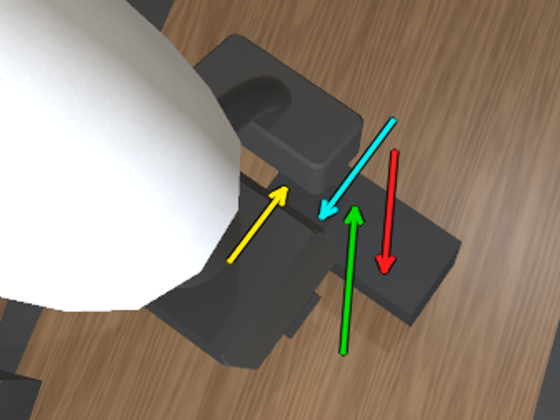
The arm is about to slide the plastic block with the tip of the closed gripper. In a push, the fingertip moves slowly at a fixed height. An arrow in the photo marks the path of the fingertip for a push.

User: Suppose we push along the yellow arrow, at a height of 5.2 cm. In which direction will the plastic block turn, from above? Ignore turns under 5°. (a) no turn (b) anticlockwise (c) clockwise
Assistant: c
